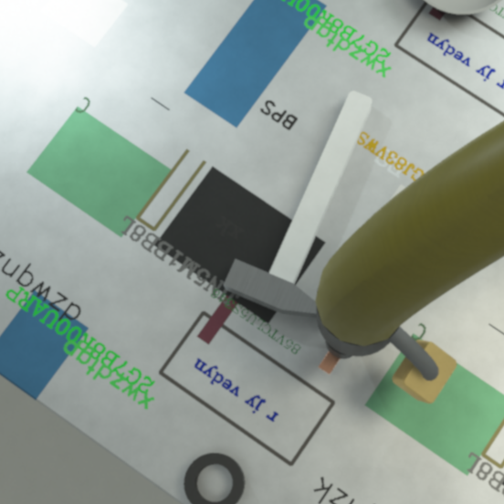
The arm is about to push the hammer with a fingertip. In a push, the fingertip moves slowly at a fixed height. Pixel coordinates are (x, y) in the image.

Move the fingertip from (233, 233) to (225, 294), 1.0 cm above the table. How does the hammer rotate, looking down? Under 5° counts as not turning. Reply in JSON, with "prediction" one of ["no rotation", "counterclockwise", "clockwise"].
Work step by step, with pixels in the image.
In the image, it goes mostly down.
The center of mass is at (277, 279).
The push's line passes left of the center of mass.
Pushing down, left of the center of mass, turns it counterclockwise.
Answer: {"prediction": "counterclockwise"}
